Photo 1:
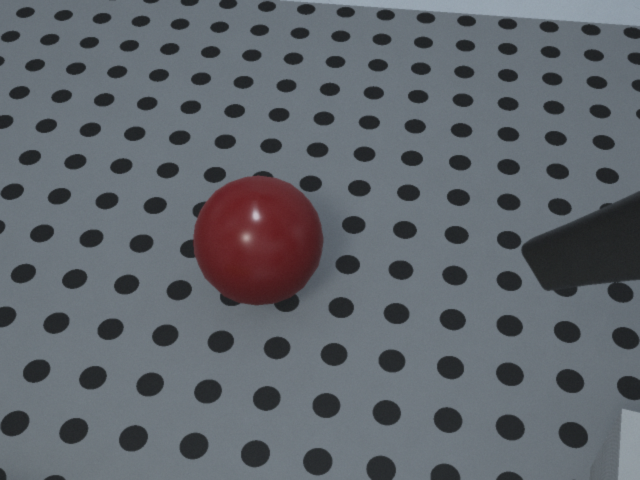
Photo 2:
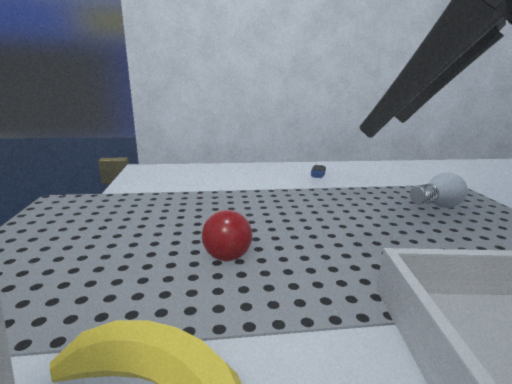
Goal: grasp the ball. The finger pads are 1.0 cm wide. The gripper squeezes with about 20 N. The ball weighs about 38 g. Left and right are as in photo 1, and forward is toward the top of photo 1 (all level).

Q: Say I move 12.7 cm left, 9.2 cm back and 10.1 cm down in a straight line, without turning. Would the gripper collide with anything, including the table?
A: No.
